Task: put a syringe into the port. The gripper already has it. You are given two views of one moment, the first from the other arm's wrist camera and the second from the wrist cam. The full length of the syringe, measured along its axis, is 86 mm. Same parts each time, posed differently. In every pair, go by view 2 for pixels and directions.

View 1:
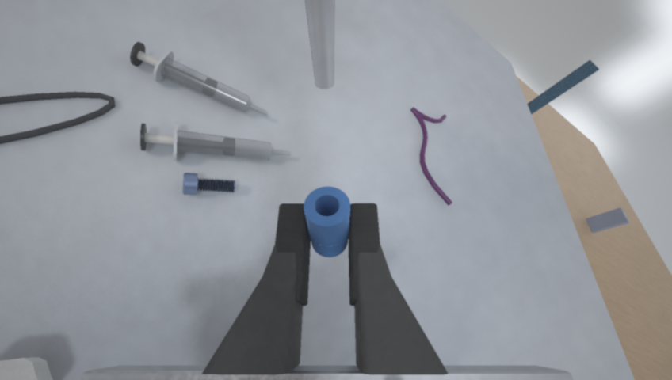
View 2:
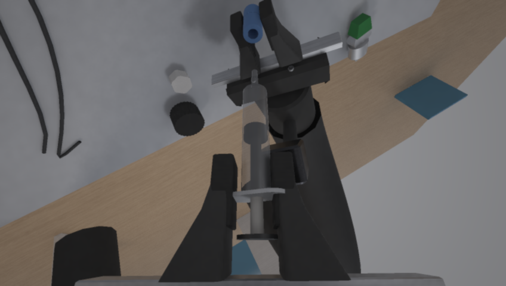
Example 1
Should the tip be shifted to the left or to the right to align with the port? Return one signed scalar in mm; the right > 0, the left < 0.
-0.5

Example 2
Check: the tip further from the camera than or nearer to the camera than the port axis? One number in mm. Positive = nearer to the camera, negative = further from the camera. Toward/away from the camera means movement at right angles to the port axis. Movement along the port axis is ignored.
1.4

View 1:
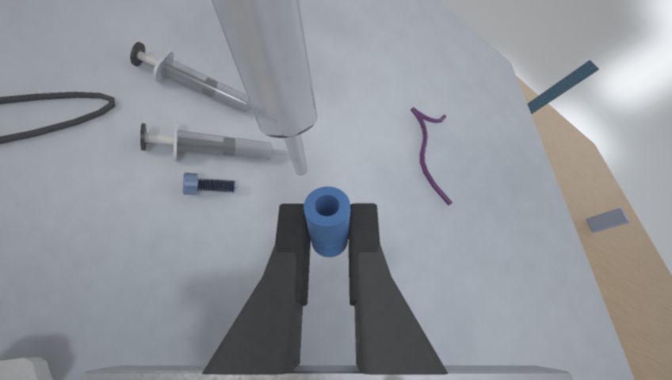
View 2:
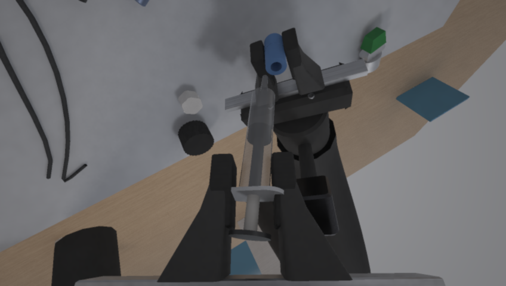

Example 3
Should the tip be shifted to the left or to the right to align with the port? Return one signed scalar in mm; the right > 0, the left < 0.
7.0

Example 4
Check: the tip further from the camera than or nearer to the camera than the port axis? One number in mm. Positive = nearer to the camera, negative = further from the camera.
2.5

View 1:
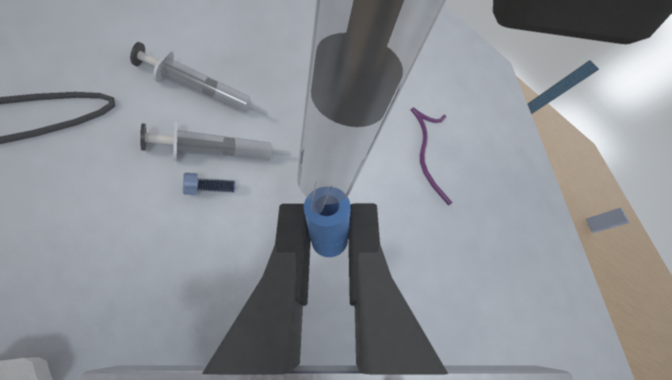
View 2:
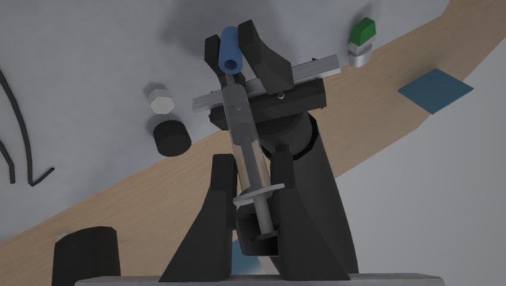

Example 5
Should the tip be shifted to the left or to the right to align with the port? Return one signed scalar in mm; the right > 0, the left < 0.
1.4

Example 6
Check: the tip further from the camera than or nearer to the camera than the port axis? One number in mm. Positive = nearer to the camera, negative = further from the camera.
-3.0

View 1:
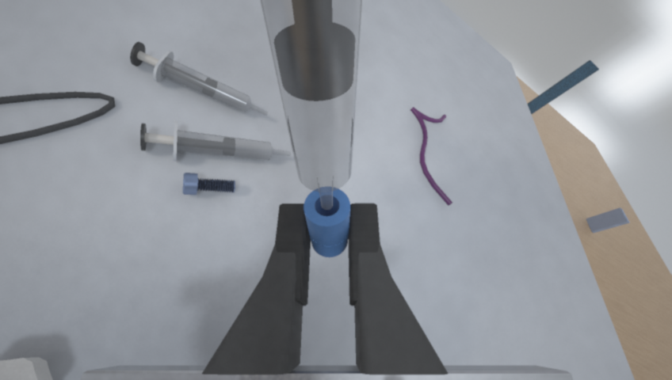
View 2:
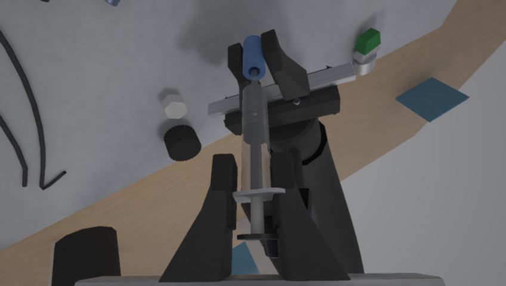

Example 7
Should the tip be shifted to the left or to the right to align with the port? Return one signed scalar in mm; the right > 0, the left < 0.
0.0

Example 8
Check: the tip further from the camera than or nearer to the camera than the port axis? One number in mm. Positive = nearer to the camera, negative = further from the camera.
0.0

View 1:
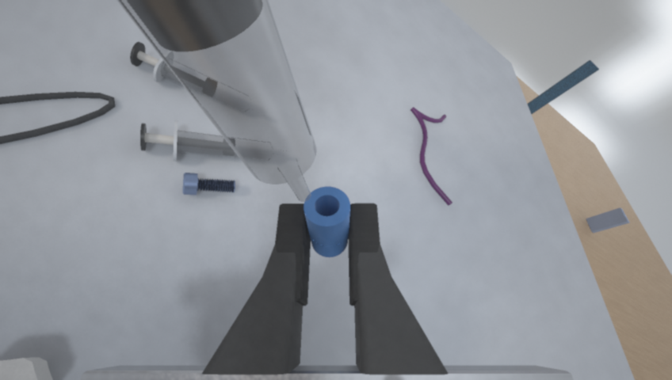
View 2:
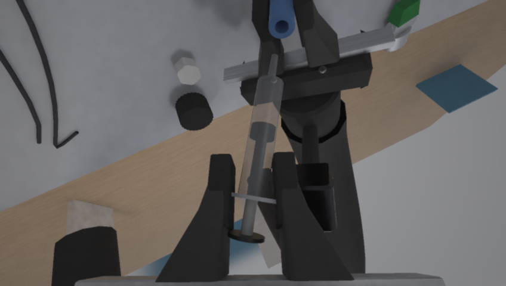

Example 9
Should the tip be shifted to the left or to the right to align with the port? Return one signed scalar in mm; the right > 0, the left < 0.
3.1

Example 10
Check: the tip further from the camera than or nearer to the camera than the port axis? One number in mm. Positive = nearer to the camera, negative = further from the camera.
-6.2
